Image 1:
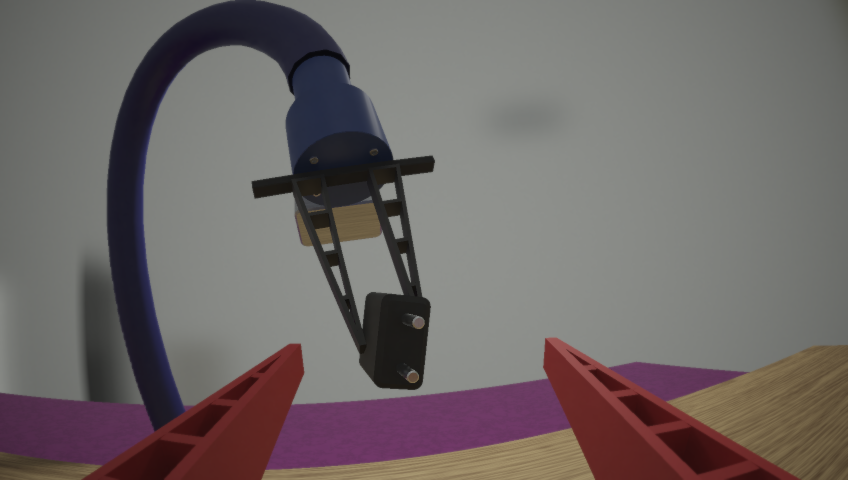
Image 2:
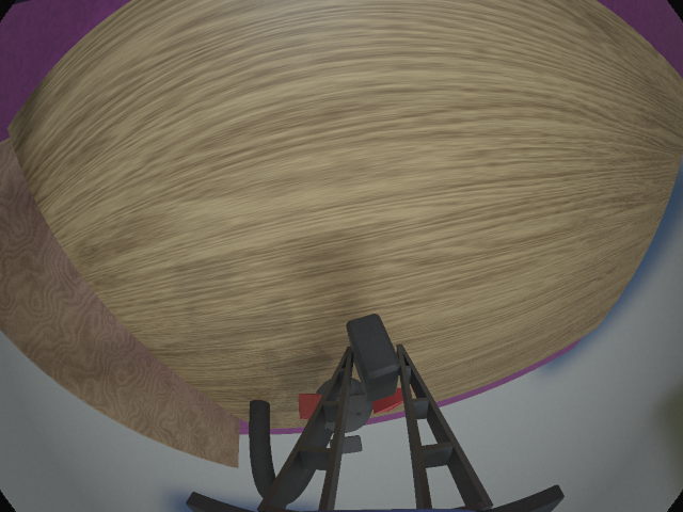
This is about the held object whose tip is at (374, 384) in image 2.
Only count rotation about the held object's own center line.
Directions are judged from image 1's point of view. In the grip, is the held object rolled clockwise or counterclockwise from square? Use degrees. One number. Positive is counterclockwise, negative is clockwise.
-17
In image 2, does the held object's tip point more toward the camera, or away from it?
away
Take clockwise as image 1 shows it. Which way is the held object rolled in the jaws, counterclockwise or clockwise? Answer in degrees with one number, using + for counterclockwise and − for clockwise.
-17
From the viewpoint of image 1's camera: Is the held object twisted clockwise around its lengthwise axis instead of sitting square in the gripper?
yes
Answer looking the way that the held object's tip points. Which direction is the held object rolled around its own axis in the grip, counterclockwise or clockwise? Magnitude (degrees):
counterclockwise, 17°
